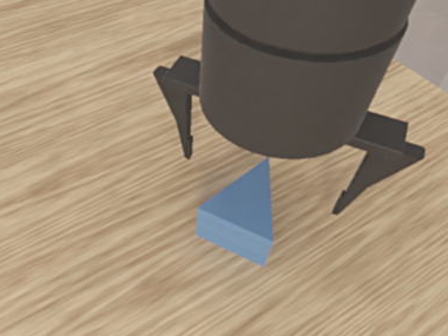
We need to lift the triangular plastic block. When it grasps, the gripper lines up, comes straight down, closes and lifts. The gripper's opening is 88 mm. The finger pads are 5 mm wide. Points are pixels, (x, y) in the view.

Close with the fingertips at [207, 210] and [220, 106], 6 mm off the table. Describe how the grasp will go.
A finger hits the triangular plastic block on the way in.
